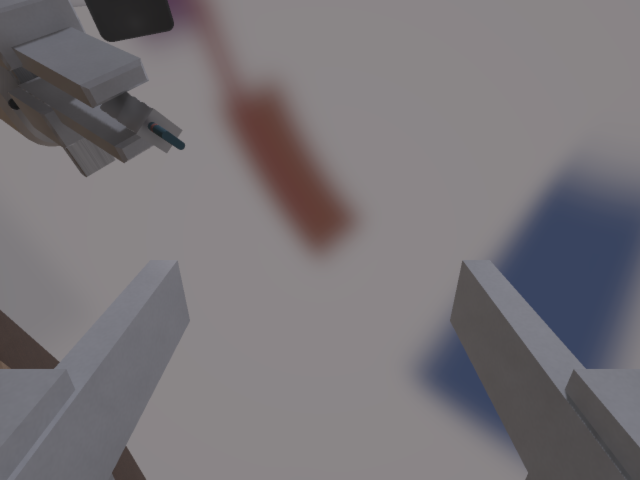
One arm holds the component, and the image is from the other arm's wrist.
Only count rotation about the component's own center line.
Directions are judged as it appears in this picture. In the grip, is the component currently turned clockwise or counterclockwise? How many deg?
counterclockwise, 30 degrees

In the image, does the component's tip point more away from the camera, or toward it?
toward

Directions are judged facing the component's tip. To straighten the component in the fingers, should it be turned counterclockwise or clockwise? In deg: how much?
clockwise, 30 degrees

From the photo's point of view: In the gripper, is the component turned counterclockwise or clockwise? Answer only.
counterclockwise

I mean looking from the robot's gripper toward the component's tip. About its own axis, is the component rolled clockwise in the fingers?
yes
